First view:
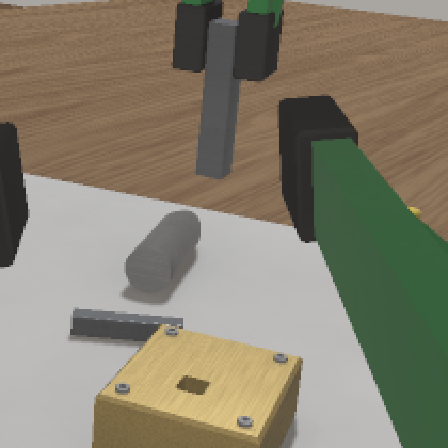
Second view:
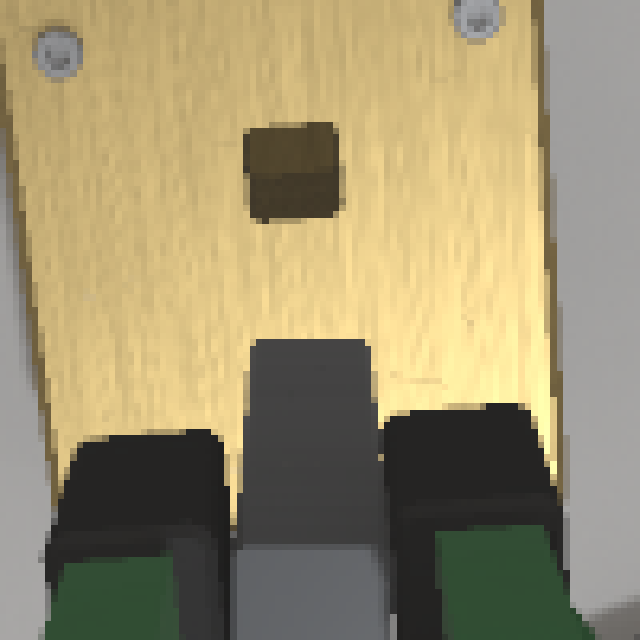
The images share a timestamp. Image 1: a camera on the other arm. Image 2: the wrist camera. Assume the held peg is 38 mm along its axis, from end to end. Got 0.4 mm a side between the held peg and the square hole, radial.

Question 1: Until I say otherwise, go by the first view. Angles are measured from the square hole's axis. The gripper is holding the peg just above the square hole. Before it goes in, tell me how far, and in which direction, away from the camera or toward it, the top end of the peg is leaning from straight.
3 degrees, toward the camera
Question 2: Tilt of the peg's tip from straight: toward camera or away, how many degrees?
Away, 3°
